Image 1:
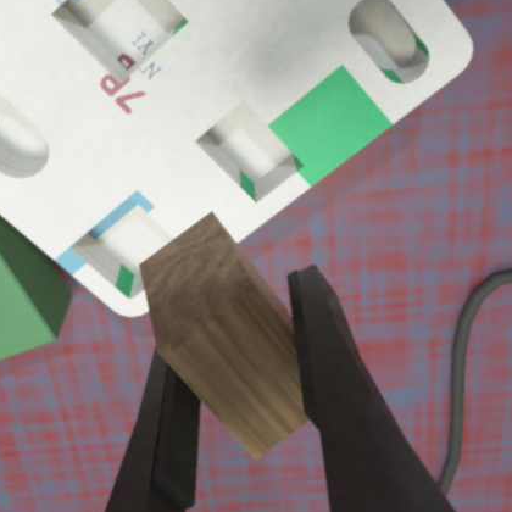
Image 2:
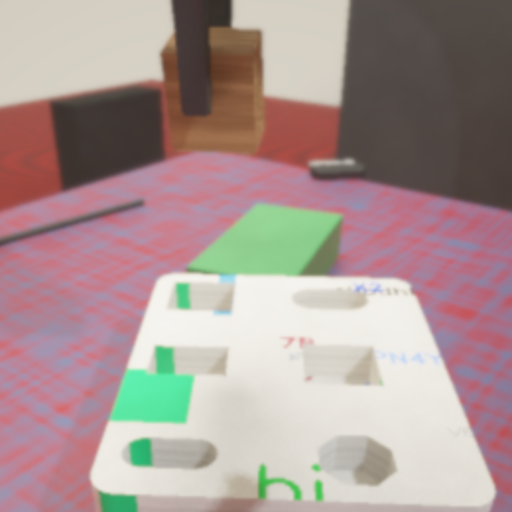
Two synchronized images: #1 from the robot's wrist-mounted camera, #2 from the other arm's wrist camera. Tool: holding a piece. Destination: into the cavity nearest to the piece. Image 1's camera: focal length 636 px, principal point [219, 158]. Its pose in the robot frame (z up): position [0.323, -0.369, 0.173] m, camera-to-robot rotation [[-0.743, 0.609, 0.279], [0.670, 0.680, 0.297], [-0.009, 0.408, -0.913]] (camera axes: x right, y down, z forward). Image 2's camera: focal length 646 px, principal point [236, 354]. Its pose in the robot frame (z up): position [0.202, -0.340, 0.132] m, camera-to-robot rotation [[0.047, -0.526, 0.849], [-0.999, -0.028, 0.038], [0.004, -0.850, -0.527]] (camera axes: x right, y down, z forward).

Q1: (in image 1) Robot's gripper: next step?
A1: Swing the piece's tail end 13° left and 7° farther from the camera, pivoting on its leading end. Turn it 8° counterclockwise, as seen from its tail end. Shift the piece 7.5 mm right and 6.1 mm farther from the camera. Then slide it straight in.
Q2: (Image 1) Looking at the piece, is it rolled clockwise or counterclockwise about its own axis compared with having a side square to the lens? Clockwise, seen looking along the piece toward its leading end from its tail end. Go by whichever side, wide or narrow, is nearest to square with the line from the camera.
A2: Counterclockwise
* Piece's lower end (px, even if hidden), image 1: [213, 283]
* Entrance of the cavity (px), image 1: [249, 153]
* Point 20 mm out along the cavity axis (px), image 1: [253, 191]
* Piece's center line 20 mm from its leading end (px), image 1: [246, 359]
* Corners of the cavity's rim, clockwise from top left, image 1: [194, 141], [243, 100], [304, 166], [256, 203]
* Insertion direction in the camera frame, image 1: [0.01, -0.41, 0.91]
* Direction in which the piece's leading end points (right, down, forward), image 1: [-0.21, -0.27, 0.94]
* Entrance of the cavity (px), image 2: [188, 359]
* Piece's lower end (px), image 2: [219, 140]
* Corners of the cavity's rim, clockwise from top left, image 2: [154, 344], [229, 346], [226, 375], [145, 373]
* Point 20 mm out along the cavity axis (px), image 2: [186, 298]
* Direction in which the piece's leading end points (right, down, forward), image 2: [0.05, 0.69, 0.72]
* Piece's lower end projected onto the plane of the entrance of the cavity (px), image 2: [221, 357]
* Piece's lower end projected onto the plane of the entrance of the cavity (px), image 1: [217, 131]
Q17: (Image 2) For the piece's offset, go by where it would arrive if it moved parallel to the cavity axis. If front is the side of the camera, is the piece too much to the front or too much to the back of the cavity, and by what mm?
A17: Too much to the back, 0.9 mm.
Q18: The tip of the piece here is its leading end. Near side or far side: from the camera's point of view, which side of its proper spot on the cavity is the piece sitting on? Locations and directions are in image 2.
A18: Far side
